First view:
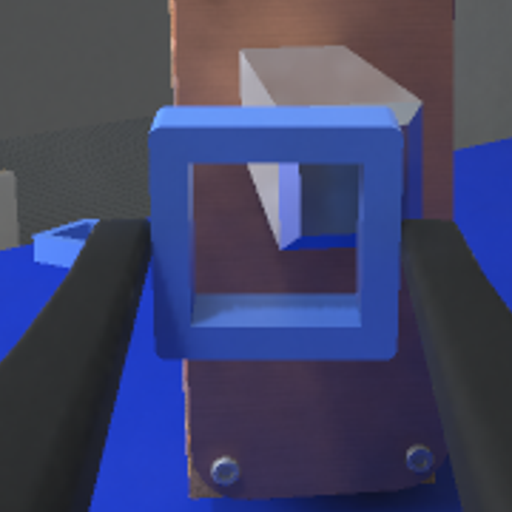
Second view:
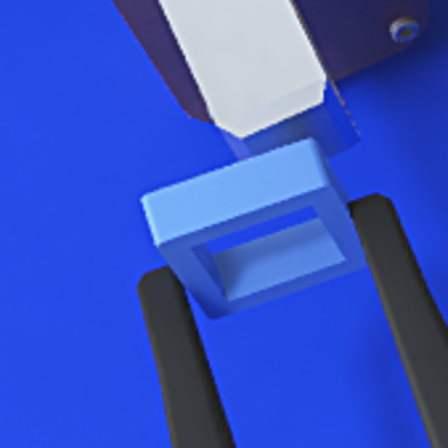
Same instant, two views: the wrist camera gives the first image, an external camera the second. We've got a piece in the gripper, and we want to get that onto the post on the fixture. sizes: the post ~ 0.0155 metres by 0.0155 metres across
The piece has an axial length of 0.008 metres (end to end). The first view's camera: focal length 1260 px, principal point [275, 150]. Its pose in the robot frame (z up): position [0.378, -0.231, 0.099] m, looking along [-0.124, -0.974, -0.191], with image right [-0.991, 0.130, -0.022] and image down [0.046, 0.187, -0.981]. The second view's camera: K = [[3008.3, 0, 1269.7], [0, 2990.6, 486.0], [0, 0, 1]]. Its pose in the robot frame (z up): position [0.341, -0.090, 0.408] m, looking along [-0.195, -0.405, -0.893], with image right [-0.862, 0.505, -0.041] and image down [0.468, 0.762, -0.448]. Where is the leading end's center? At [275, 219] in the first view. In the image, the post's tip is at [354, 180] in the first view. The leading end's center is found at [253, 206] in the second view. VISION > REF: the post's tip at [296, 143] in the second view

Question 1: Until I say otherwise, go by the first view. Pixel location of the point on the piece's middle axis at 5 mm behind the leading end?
[275, 236]

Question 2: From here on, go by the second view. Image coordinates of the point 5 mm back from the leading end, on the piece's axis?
[263, 236]

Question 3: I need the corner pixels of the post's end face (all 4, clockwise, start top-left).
[241, 138], [322, 102], [349, 149], [270, 184]

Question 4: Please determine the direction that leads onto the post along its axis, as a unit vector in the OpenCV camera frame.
[-0.48, -0.78, 0.41]

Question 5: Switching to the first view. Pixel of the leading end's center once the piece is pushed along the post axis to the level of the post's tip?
[271, 208]

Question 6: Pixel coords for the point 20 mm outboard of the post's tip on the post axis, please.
[389, 227]

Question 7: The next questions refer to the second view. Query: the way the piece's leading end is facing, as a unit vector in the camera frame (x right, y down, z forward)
[-0.39, -0.86, 0.34]

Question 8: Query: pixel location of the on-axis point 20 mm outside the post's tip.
[347, 253]

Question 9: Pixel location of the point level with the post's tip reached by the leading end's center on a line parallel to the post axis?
[241, 181]

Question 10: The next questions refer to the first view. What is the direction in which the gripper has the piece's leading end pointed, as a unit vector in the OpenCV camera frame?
[0.00, -0.29, 0.96]

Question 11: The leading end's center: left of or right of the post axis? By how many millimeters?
Left, 8.7 mm

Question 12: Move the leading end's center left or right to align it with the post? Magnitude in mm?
Right, 8.7 mm

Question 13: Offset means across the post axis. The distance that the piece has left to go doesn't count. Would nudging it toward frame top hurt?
No

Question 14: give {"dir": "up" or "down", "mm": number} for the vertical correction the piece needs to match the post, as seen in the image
{"dir": "up", "mm": 2.8}

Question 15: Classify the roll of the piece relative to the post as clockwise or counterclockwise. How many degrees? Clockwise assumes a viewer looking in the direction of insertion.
Clockwise, 1°
